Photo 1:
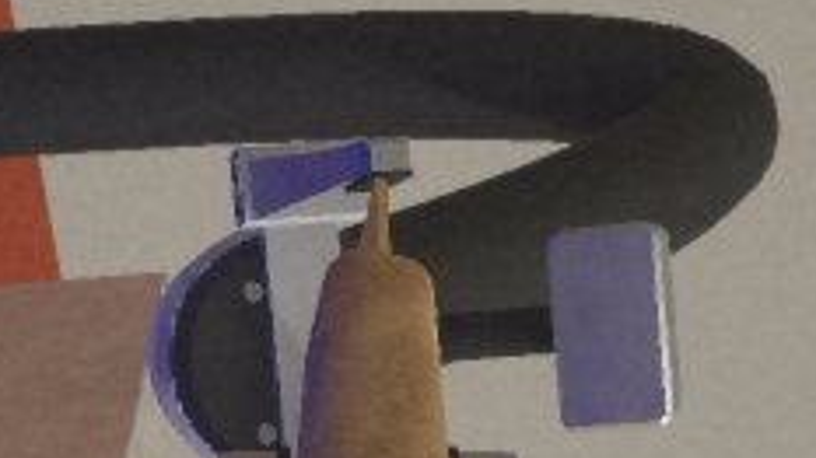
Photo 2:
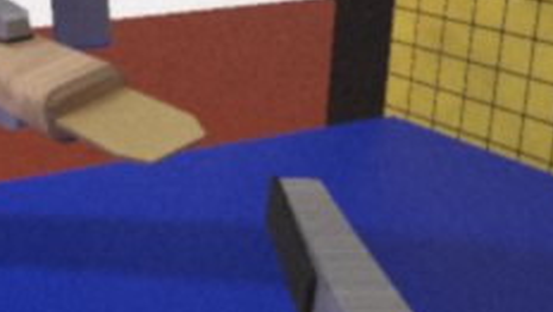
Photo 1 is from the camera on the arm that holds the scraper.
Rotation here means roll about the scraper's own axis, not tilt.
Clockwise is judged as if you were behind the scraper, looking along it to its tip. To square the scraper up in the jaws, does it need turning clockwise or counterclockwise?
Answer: counterclockwise
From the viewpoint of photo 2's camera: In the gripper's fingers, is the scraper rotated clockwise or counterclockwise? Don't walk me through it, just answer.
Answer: counterclockwise
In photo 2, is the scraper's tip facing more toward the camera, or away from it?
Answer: toward
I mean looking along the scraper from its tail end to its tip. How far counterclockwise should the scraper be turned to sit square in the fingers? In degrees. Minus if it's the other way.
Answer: 13
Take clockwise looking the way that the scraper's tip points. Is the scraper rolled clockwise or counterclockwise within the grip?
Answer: clockwise
